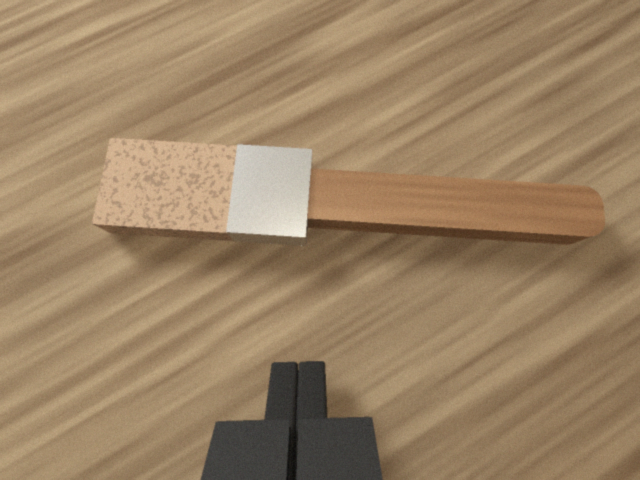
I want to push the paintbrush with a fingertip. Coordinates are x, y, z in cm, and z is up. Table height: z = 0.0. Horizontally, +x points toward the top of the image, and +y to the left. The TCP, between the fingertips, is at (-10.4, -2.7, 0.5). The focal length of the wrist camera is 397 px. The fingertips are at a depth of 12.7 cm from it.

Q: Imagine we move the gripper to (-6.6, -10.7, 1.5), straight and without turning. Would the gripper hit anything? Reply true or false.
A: false
